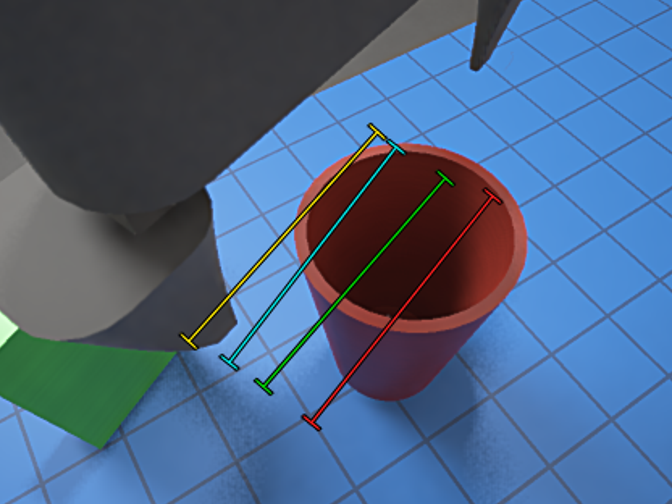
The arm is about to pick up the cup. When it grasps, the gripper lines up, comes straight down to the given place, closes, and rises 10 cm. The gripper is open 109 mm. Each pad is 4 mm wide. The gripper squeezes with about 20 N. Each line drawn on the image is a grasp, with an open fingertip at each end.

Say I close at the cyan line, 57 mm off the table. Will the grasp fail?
Yes
